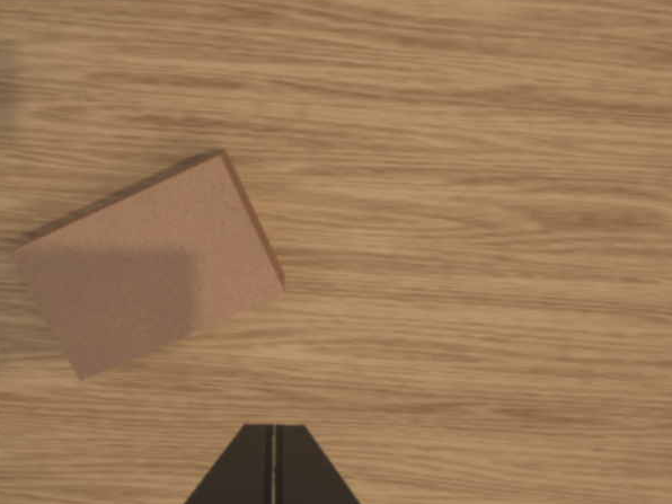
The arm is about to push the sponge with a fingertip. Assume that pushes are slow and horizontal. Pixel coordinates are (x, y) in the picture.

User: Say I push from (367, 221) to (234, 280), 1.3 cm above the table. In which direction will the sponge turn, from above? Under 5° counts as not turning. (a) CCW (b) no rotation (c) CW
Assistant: c
